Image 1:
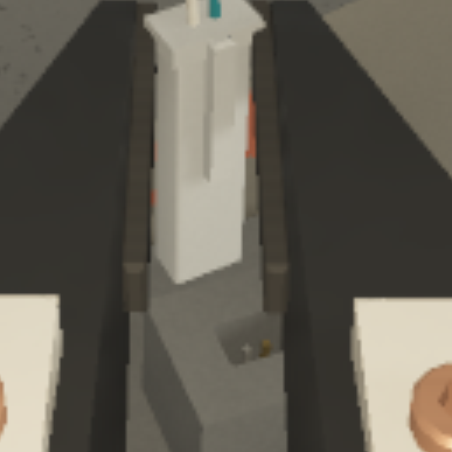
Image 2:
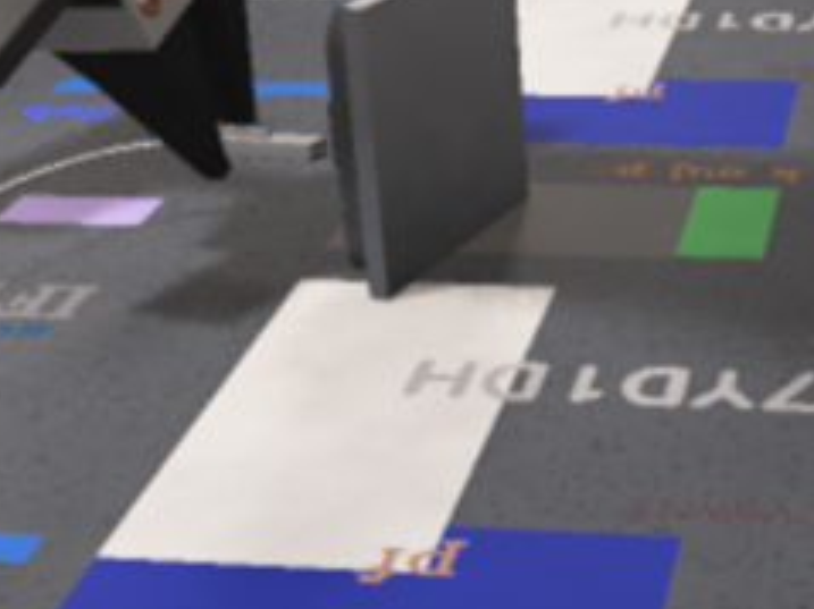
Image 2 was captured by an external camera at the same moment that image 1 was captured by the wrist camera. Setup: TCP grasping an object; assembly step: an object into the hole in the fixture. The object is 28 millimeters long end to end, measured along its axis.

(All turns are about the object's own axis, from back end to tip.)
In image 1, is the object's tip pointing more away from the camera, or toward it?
Away
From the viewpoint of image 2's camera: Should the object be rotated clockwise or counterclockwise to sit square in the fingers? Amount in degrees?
Counterclockwise, 28.7°
